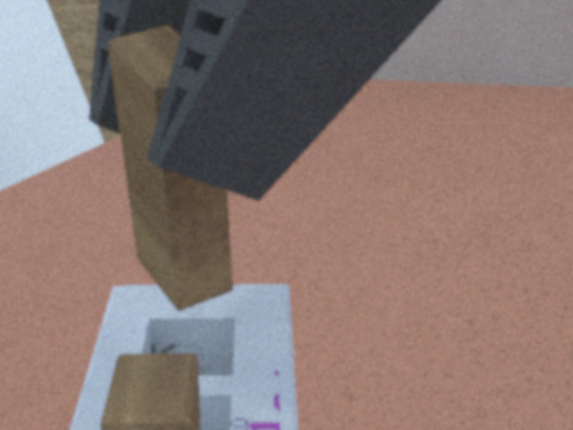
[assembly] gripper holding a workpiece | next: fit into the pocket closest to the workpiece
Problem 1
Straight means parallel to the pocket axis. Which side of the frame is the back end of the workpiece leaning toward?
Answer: Left

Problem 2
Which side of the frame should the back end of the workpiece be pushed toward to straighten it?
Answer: Right

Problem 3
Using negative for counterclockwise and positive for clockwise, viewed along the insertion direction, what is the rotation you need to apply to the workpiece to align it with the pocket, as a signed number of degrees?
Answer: +29°

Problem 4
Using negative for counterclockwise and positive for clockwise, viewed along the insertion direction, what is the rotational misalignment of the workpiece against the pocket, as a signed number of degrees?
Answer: -29°

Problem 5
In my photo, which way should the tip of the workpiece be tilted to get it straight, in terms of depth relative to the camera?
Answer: Toward the camera

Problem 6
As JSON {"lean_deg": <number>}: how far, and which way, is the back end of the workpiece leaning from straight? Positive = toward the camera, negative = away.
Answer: {"lean_deg": 16}

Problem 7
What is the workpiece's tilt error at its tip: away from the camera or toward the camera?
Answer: The tip is off by 16° away from the camera.

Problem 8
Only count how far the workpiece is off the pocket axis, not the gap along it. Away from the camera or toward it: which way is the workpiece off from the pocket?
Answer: toward

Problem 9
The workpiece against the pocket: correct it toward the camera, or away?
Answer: away

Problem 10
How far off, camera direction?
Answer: 4 mm too close to the camera.
